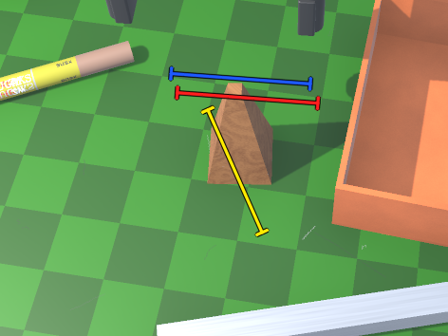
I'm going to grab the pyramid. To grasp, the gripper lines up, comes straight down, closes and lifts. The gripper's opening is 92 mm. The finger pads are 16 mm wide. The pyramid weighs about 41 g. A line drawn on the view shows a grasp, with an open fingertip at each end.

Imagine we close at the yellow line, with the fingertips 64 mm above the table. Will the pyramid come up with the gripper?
No
